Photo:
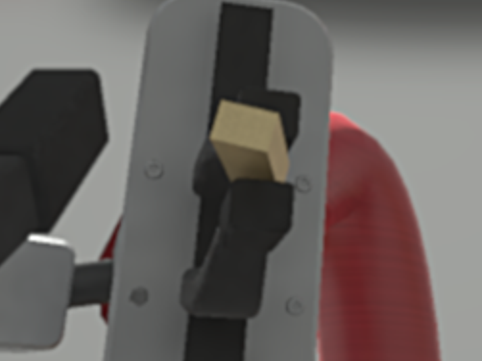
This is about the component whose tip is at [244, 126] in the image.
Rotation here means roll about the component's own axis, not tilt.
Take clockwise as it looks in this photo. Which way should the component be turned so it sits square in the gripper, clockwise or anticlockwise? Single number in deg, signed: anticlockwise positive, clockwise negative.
+11
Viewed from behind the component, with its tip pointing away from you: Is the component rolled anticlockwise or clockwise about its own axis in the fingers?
Anticlockwise
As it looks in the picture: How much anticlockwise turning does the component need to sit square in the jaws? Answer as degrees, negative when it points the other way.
+11
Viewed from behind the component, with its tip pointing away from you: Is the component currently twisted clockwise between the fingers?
No
